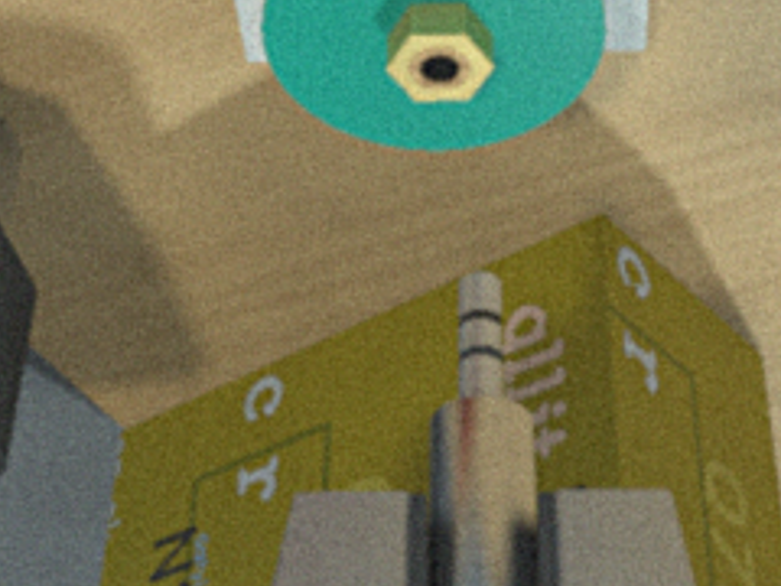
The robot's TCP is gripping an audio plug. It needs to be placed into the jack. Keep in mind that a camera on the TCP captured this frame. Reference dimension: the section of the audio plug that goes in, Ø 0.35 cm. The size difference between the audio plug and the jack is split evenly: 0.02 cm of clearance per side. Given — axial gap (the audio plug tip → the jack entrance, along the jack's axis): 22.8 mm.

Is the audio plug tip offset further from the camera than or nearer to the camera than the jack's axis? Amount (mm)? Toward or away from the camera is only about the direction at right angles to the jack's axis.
1.3 mm further
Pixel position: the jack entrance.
(440,68)
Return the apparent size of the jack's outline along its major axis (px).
42
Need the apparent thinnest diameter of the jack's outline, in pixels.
29
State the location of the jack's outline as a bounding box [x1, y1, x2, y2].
[419, 53, 460, 82]
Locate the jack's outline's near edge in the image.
(439,53)
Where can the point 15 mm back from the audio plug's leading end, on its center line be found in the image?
(481,434)
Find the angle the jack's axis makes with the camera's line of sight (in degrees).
47
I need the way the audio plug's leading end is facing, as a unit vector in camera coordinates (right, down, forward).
[0.00, -0.81, 0.59]
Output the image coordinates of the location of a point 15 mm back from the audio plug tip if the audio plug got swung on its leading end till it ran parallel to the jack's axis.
(481,434)
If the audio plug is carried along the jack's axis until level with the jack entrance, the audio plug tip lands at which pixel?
(477,78)
